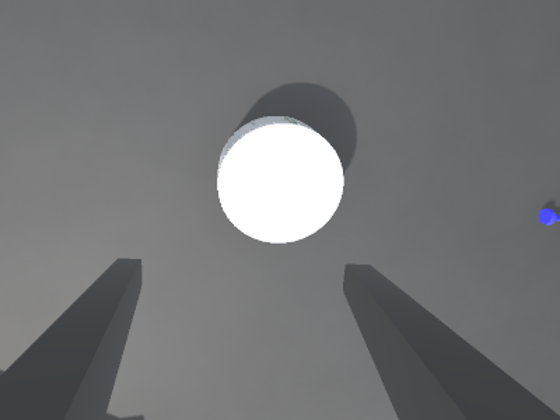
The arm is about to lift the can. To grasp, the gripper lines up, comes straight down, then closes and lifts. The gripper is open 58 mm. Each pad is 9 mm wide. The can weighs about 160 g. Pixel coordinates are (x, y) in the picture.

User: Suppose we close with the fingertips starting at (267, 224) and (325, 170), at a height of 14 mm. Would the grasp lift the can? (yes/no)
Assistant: no
